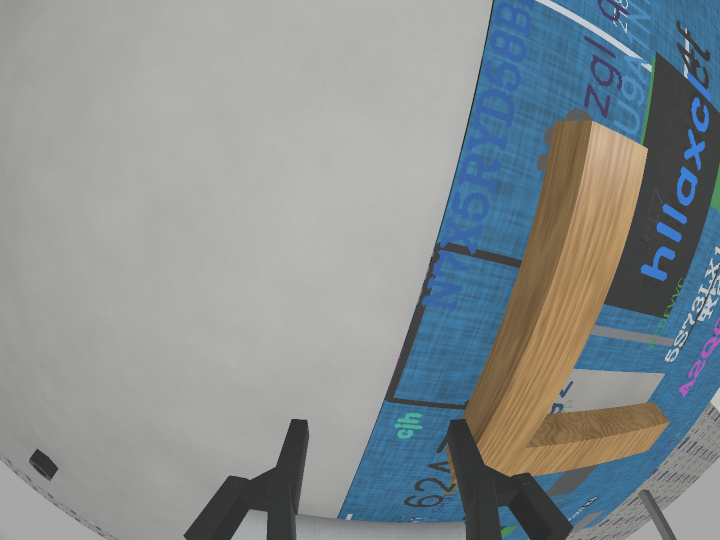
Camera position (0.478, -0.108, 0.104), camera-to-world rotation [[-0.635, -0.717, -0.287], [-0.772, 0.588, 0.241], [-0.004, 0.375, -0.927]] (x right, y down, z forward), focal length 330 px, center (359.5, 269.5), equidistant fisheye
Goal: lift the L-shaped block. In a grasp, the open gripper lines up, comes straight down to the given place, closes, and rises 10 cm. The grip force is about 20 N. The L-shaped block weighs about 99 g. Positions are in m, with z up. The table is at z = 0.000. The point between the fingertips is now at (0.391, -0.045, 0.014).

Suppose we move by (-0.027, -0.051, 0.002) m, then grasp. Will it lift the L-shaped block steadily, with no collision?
Yes.
